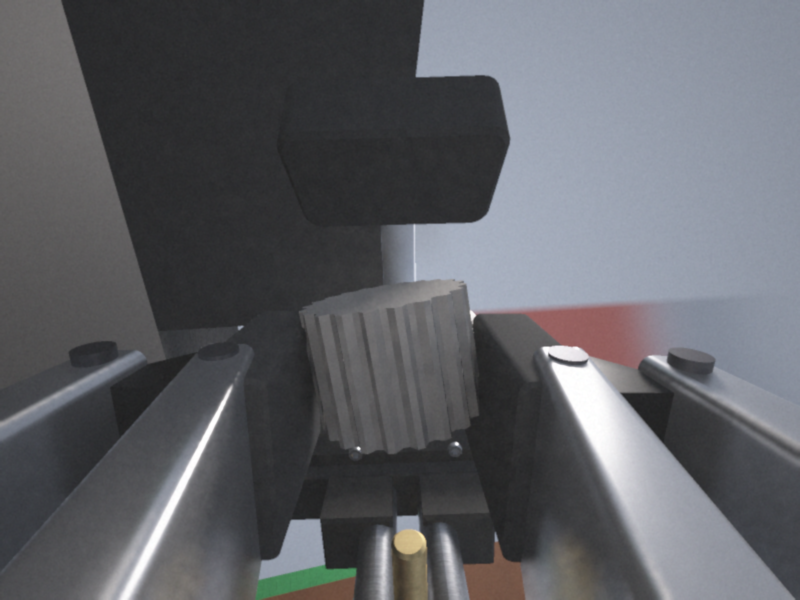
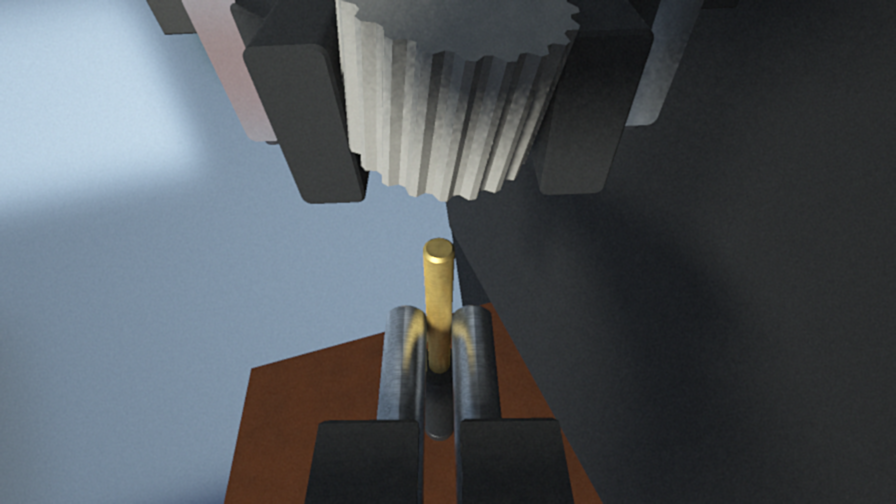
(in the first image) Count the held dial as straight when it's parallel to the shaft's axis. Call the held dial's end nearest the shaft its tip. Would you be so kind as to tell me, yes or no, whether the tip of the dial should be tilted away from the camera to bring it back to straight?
Yes
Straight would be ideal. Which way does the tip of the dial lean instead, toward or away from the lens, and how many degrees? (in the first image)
Toward the lens, 4°
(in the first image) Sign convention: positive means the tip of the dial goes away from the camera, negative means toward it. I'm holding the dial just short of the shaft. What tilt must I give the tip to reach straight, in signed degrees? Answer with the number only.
4
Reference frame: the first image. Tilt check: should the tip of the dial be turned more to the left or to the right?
left
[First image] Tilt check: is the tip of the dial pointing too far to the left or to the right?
right
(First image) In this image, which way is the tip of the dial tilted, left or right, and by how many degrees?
Right, 7 degrees
